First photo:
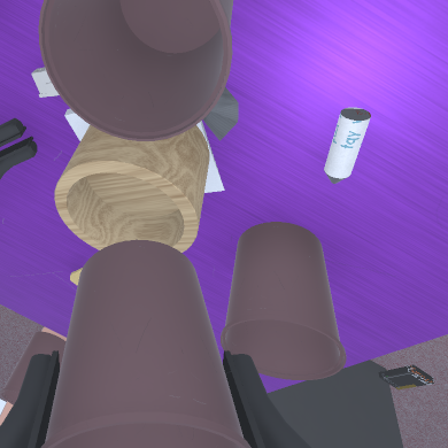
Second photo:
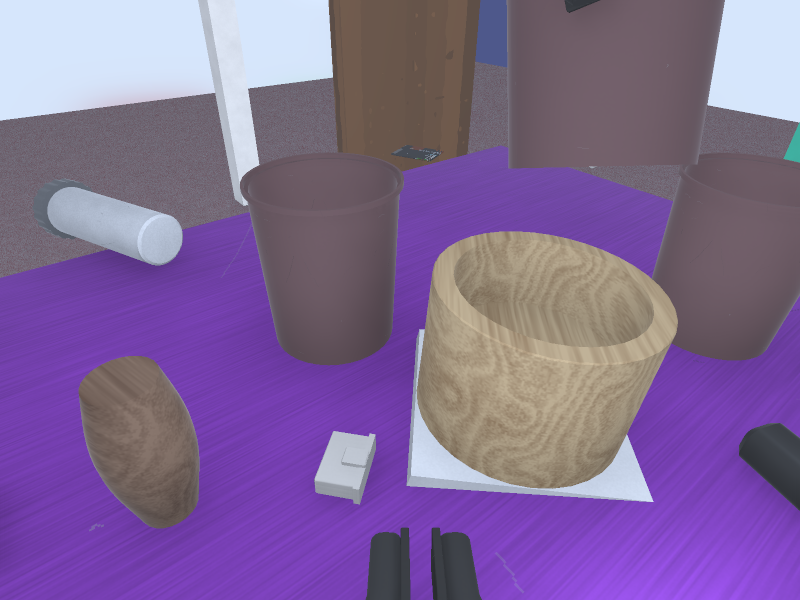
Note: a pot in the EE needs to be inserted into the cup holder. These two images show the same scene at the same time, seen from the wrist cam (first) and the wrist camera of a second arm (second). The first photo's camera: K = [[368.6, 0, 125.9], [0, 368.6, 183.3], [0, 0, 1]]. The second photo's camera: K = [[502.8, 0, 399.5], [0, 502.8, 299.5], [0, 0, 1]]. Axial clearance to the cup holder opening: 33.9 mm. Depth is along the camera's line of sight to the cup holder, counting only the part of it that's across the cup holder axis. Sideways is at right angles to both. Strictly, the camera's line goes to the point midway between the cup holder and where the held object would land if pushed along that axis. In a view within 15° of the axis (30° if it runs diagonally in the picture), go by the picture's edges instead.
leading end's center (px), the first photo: (138, 285)
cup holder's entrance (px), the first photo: (123, 217)
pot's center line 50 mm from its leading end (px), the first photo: (142, 405)
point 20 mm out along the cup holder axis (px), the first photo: (112, 250)
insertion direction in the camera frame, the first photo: [0.26, -0.69, 0.68]
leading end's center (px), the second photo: (597, 166)
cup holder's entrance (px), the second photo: (550, 284)
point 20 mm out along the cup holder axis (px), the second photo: (567, 226)
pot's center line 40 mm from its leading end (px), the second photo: (608, 16)
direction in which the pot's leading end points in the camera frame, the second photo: [0.02, 0.97, 0.25]
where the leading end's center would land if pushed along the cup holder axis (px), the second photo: (567, 265)
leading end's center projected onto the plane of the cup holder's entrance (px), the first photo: (154, 226)

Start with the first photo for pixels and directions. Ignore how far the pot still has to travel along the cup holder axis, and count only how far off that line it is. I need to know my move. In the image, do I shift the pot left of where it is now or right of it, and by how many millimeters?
Left of it, 15.8 mm

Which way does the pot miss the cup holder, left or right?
right

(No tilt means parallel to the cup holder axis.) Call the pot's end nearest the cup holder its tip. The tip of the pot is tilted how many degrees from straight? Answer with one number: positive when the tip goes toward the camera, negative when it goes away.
-17°

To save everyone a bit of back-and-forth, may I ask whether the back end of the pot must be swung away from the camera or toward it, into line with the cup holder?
Away

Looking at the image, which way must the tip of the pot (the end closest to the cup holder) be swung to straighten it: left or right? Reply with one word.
right

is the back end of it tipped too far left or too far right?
right
